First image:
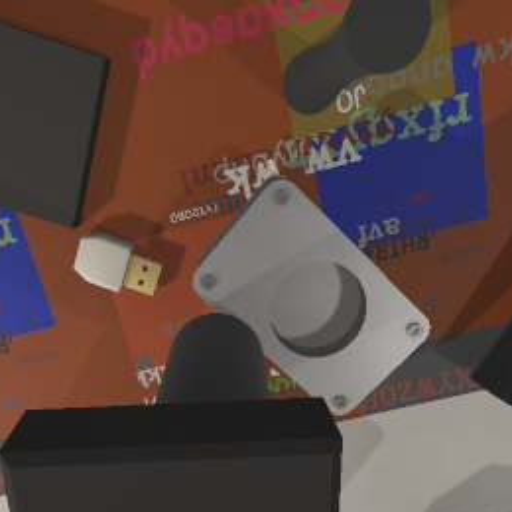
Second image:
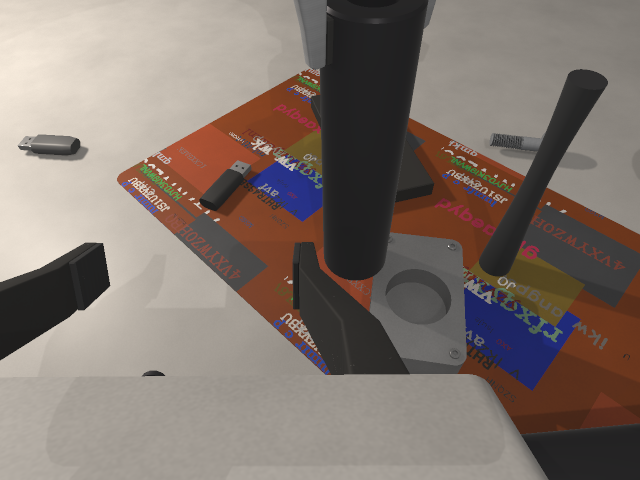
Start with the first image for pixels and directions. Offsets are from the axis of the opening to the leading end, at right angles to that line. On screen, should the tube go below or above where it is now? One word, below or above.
above

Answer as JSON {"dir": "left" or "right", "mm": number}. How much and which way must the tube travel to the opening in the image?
{"dir": "right", "mm": 34.5}

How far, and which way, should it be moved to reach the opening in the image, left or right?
34.5 mm right
